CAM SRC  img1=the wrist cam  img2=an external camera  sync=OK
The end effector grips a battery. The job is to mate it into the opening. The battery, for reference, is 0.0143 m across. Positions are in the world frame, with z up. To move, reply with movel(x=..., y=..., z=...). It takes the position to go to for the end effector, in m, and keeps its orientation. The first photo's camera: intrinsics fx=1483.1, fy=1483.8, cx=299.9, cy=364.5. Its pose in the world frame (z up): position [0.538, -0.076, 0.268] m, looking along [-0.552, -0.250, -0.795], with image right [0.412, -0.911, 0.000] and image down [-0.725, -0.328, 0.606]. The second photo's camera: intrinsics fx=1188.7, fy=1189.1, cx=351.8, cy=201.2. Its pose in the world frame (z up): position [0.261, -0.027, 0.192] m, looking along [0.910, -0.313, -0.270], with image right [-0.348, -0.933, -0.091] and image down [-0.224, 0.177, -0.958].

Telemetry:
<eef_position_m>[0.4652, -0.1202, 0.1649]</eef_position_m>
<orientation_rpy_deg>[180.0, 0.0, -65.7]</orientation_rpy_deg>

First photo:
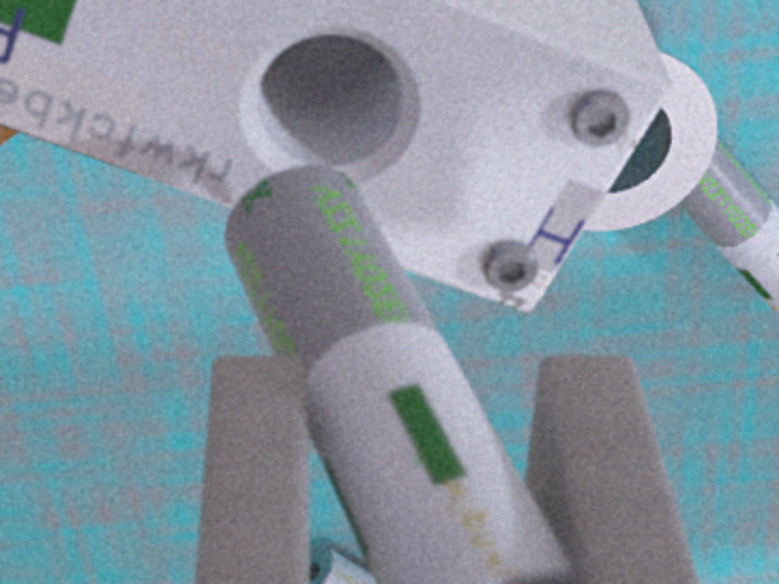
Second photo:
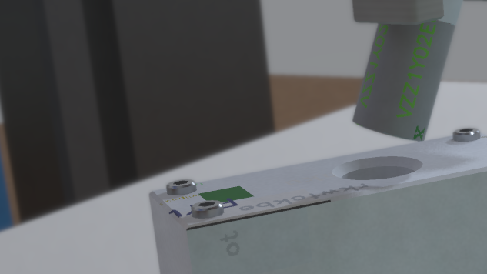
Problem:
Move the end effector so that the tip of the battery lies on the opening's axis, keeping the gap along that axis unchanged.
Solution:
movel(x=0.4736, y=-0.1205, z=0.1649)

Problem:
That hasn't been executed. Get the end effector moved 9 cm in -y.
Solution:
movel(x=0.4652, y=-0.2102, z=0.1649)
